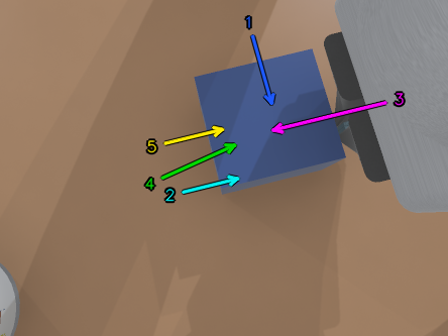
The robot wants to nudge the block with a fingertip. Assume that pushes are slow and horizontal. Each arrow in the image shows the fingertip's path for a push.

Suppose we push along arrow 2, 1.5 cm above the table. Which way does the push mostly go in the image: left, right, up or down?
right

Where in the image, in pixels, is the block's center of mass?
(263, 127)

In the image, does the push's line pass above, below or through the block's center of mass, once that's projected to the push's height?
Below it

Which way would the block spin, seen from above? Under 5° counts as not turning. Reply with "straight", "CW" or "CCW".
CCW
